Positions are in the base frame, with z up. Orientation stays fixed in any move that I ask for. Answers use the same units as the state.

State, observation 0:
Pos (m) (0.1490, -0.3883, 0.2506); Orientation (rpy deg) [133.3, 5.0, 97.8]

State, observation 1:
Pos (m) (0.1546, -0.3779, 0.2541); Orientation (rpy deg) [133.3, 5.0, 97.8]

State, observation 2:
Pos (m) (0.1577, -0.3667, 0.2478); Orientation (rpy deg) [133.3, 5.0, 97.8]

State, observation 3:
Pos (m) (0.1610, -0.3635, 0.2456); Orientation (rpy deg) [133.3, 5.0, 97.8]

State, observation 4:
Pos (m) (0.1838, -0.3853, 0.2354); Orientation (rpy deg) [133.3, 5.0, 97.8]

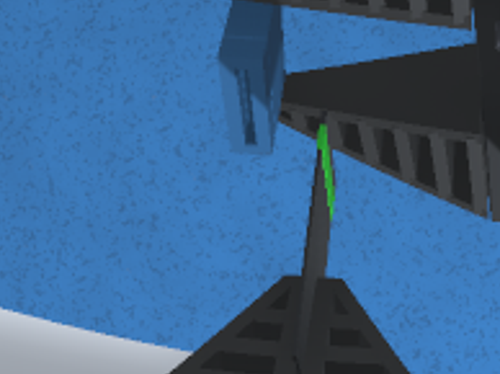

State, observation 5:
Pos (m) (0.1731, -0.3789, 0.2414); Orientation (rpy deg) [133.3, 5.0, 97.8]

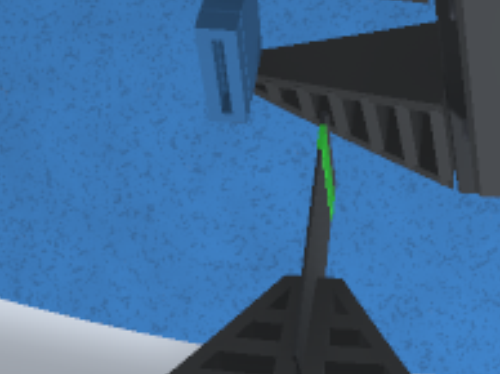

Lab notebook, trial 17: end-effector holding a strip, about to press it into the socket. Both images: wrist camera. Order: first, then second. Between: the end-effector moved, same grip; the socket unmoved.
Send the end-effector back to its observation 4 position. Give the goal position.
(0.1838, -0.3853, 0.2354)

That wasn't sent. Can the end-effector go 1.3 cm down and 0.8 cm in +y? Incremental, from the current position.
(0.0000, 0.0080, -0.0130)
